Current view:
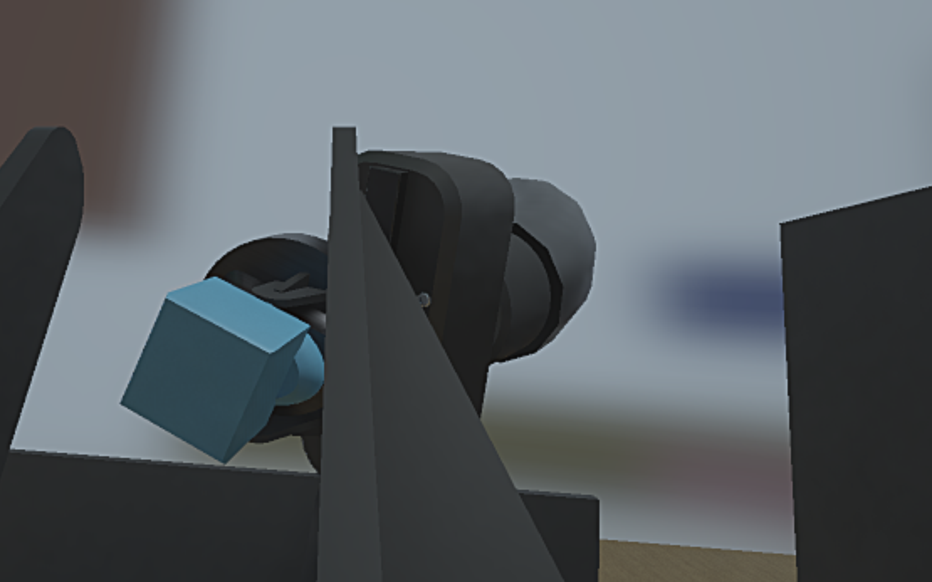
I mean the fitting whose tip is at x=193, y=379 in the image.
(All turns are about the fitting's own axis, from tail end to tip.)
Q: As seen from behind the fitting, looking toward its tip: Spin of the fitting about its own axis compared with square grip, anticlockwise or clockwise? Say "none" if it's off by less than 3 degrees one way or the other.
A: Anticlockwise
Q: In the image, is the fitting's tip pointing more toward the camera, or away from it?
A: Toward
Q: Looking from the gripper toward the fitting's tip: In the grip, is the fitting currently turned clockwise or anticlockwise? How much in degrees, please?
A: 15 degrees anticlockwise
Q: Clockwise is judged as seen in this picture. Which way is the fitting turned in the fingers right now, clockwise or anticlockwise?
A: Clockwise
